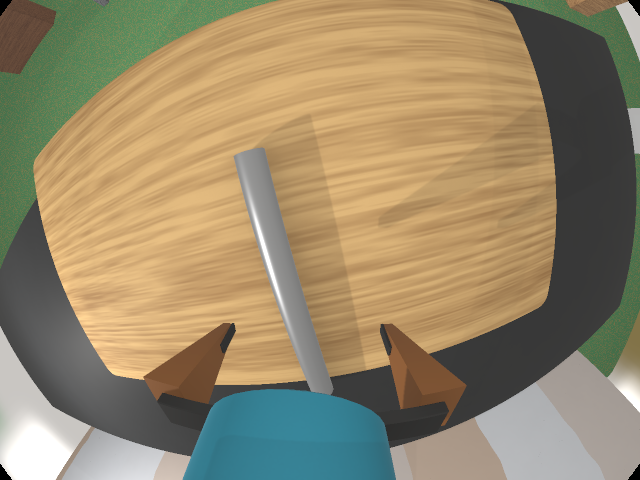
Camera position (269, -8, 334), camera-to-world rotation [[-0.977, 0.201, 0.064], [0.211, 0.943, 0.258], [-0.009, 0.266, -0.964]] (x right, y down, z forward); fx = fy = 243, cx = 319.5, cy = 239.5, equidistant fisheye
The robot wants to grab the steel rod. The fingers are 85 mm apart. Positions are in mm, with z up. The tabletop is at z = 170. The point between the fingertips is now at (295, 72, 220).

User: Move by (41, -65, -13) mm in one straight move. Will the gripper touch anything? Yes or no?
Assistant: No
